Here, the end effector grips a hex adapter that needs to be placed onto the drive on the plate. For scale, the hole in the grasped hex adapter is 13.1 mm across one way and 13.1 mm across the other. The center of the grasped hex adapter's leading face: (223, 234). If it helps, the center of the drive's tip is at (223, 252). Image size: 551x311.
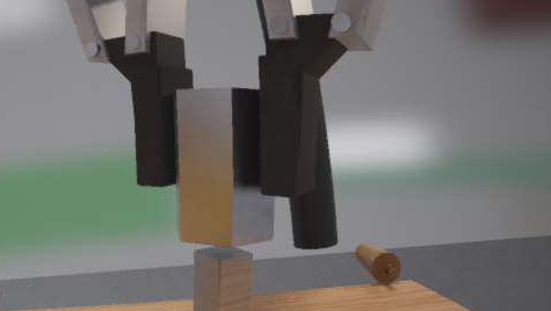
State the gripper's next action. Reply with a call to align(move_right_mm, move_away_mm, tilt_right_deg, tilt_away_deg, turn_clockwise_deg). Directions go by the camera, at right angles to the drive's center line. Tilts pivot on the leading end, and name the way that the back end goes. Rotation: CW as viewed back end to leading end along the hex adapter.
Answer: align(0.1, 0.1, 0, 0, 0)
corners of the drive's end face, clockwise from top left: (192, 250), (226, 244), (254, 253), (219, 261)
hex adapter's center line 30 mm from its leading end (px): (222, 127)
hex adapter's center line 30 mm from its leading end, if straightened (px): (223, 127)
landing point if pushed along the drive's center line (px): (223, 252)
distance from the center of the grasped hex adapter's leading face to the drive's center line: 0.2 mm
